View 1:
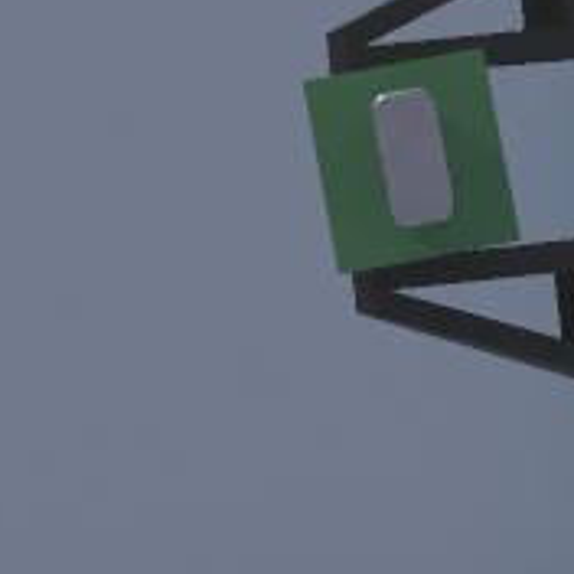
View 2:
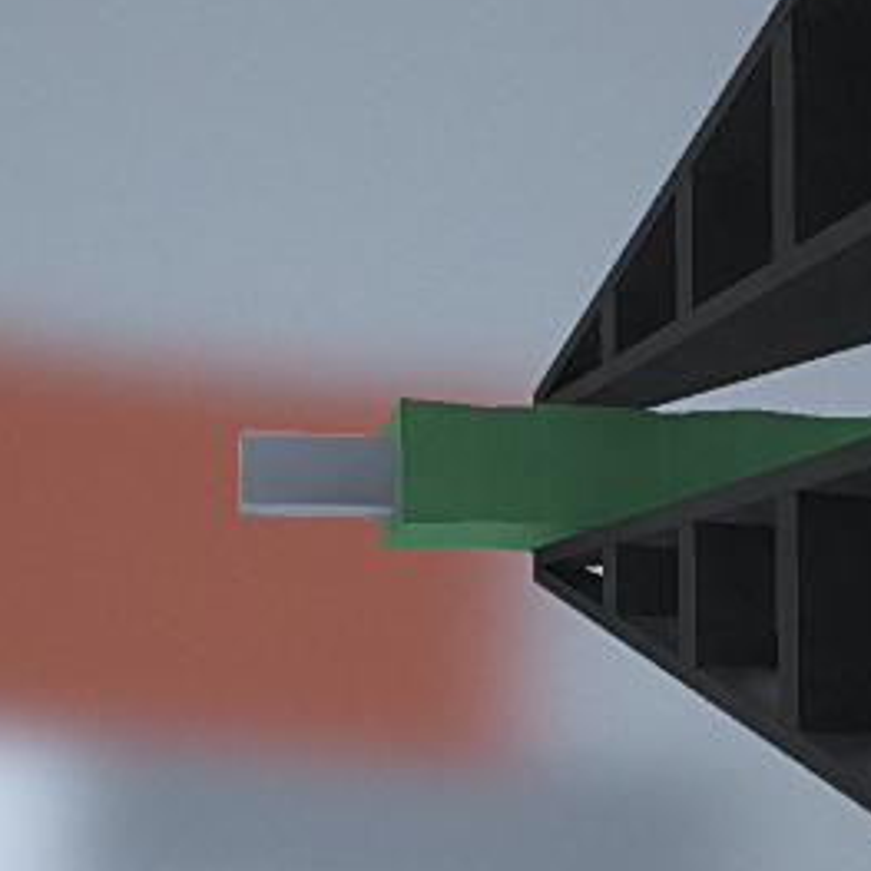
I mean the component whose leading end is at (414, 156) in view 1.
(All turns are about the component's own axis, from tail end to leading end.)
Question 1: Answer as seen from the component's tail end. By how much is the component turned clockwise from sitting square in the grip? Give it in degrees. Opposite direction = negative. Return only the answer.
+5
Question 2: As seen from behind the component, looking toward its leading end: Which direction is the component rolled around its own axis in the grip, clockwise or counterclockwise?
clockwise
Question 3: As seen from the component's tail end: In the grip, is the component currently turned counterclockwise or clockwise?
clockwise
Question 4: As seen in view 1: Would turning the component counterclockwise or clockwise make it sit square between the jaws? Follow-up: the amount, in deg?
5 deg clockwise
